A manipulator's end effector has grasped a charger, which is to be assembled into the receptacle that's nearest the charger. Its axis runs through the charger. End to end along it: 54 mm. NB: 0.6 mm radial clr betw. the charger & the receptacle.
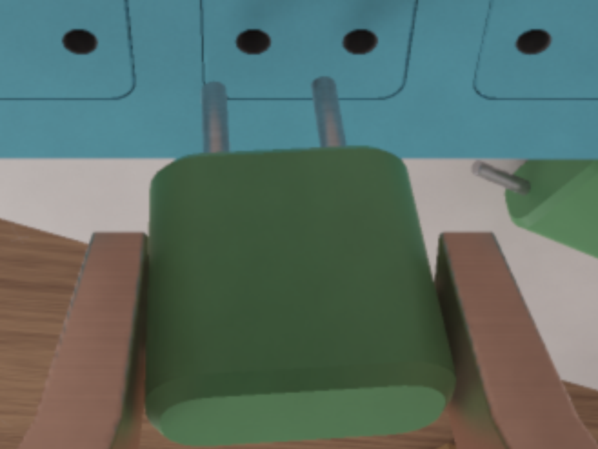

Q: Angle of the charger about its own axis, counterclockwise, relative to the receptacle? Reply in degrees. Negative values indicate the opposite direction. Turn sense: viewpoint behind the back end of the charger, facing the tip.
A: 0
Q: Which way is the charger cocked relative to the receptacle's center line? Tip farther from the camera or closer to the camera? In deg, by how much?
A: 4° closer
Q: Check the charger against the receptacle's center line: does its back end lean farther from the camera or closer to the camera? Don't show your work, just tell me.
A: Farther
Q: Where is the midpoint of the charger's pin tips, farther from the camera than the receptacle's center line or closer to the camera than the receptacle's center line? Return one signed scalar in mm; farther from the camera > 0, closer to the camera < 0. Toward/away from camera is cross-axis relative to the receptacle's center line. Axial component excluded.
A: 2.5
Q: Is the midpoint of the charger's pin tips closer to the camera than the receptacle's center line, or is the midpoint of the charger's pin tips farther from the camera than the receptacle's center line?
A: Farther
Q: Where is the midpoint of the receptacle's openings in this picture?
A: [306, 41]
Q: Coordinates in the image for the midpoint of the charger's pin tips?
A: [268, 85]
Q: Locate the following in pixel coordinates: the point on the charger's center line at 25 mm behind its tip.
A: [281, 214]
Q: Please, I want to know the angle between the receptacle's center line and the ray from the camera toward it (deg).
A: 44
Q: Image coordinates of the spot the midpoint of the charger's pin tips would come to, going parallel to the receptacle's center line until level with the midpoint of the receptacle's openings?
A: [267, 54]
